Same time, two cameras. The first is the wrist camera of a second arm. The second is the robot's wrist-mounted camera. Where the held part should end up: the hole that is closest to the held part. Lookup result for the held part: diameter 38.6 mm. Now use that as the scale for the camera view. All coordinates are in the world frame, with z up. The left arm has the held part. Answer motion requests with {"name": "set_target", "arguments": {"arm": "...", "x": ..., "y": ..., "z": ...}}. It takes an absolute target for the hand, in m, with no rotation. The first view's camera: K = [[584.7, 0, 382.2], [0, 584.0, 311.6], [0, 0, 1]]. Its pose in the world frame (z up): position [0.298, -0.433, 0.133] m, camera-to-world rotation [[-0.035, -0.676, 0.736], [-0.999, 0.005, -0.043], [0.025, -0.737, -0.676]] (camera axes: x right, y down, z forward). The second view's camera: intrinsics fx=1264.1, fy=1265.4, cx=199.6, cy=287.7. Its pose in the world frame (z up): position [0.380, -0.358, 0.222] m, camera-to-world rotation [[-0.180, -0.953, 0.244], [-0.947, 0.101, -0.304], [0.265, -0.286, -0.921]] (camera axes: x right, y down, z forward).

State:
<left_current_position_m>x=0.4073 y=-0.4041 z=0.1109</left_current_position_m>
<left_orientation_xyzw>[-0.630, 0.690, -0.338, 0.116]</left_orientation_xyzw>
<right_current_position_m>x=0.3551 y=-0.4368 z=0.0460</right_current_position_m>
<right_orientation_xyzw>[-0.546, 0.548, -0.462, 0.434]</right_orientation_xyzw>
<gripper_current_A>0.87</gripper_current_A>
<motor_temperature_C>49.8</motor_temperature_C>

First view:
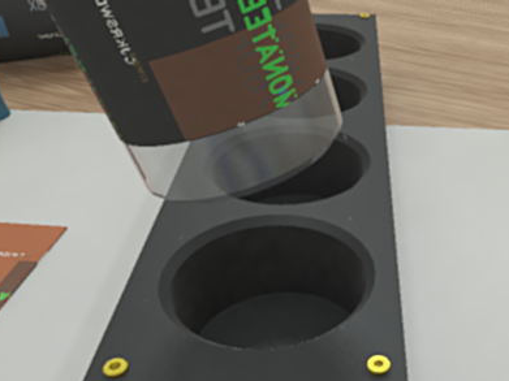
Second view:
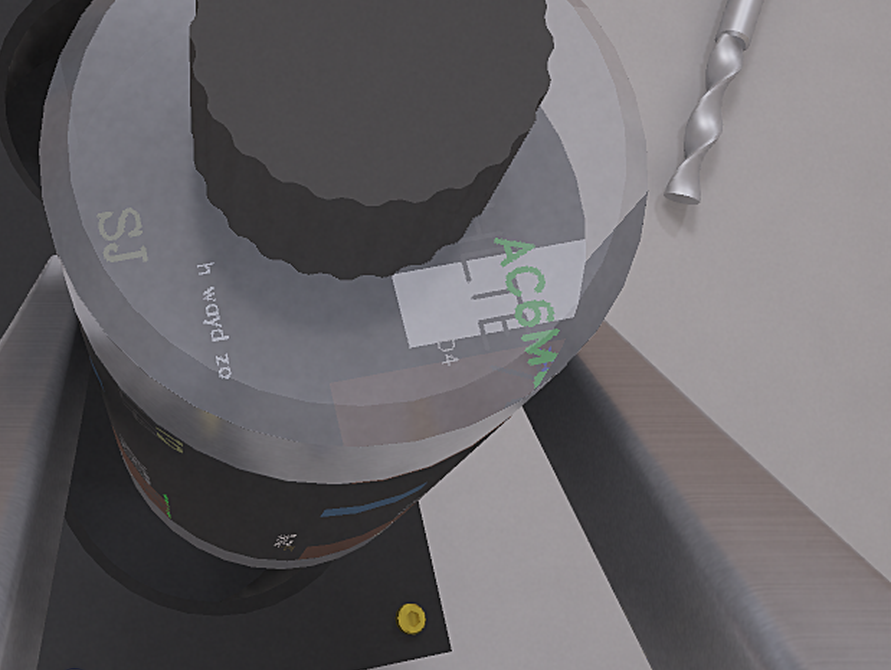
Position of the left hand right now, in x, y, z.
x=0.4073 y=-0.4041 z=0.1109
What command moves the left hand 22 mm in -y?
{"name": "set_target", "arguments": {"arm": "left", "x": 0.4073, "y": -0.4261, "z": 0.1109}}
